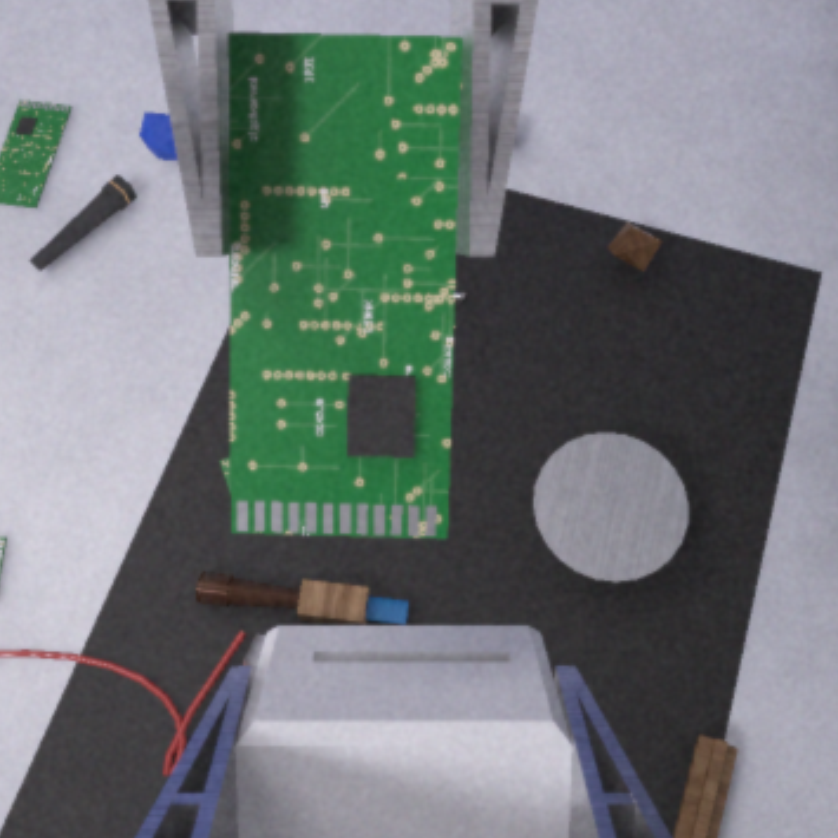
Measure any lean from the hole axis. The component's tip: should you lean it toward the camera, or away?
away

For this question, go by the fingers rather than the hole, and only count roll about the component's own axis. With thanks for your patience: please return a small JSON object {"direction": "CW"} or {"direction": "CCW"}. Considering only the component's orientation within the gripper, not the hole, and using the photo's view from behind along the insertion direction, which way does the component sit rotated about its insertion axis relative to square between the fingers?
{"direction": "CW"}

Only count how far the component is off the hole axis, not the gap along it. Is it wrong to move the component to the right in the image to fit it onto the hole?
No

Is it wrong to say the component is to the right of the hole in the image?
Yes

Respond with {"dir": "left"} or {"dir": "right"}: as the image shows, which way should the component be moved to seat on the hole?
{"dir": "right"}

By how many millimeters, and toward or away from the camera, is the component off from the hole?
15.7 mm toward the camera.

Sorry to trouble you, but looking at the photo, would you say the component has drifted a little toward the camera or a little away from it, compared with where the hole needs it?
toward

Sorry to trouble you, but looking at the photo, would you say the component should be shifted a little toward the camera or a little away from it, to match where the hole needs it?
away
